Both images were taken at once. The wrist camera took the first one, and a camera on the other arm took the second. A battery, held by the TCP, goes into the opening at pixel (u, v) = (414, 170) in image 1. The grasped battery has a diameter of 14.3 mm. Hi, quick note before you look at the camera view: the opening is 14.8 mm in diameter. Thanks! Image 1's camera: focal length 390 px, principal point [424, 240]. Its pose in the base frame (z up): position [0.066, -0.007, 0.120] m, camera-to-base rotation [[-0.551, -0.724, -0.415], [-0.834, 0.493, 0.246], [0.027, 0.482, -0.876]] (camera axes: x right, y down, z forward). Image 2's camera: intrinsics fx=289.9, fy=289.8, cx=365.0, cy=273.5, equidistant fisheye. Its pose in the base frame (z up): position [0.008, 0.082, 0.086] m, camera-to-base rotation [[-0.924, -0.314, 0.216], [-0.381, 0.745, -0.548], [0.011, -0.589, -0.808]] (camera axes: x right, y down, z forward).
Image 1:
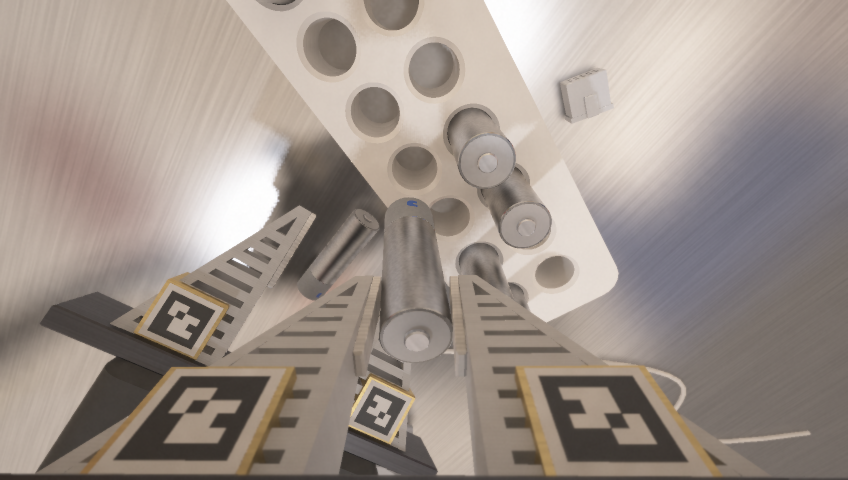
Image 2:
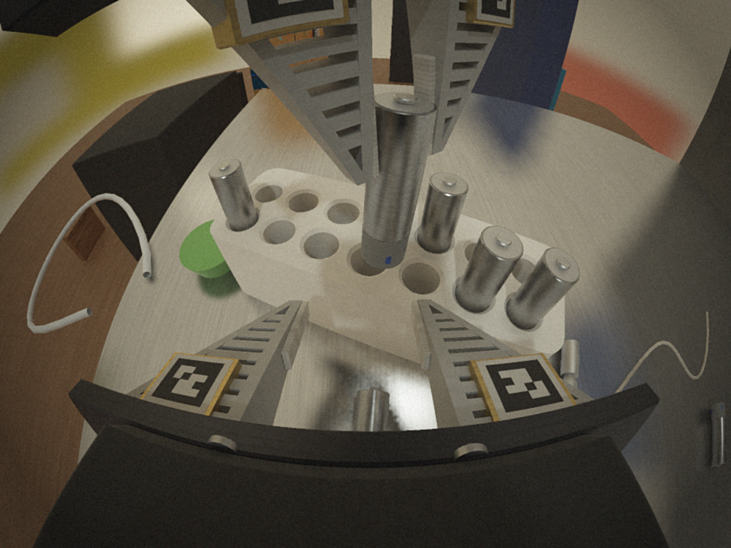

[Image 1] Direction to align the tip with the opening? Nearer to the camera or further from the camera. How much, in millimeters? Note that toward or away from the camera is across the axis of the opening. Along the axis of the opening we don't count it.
10 mm nearer
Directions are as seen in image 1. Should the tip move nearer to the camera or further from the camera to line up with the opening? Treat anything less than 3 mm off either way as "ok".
Nearer
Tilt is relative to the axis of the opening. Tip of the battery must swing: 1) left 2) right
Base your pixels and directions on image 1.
2
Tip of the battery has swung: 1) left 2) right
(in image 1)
1
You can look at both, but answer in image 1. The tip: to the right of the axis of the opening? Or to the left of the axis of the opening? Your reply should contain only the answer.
Left
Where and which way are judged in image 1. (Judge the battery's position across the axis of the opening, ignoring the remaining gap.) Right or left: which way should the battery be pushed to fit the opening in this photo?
It should be pushed to the right.
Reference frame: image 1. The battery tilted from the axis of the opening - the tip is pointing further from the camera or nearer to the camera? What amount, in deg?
1 degree nearer
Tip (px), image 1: [408, 218]
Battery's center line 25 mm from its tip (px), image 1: [411, 264]
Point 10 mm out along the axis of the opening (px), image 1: [414, 181]
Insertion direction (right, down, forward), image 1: [-0.03, -0.48, 0.88]
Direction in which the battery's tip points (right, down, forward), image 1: [-0.06, -0.50, 0.86]
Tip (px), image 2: [382, 252]
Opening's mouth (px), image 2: [369, 258]
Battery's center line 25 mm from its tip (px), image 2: [392, 190]
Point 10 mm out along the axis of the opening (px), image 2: [369, 240]
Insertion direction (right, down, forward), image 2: [-0.01, 0.59, 0.81]
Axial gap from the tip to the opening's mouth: 15 mm
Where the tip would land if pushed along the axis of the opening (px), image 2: [380, 278]
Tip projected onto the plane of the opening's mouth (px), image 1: [409, 199]
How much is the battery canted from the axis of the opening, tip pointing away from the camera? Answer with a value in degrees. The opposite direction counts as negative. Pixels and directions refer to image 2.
0
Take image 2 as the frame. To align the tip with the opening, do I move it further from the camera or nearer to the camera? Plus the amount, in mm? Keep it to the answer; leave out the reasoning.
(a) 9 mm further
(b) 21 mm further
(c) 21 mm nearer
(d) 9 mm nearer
a
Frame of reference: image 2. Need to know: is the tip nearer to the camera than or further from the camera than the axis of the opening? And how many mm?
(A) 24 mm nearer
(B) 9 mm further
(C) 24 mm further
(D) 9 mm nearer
D
